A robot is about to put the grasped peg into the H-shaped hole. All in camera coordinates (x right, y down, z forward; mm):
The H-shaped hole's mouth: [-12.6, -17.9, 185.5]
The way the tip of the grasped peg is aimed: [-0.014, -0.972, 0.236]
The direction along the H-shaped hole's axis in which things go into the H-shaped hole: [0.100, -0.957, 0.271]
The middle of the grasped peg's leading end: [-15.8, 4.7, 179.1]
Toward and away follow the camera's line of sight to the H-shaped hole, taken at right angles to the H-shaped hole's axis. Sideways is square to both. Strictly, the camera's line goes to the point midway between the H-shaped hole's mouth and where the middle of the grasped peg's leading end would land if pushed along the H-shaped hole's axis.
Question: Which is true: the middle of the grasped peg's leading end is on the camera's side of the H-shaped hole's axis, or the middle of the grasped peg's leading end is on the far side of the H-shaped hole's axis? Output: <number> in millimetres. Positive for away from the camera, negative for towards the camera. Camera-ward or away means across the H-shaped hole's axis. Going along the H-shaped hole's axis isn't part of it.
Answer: 0.1
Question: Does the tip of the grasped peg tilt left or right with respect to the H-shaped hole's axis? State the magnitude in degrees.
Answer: 6.7 degrees left
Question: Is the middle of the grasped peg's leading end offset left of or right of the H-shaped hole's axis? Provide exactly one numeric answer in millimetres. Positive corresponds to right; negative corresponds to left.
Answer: -0.9
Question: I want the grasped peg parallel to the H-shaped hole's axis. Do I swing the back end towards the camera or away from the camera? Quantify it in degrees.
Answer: 1.4 degrees towards
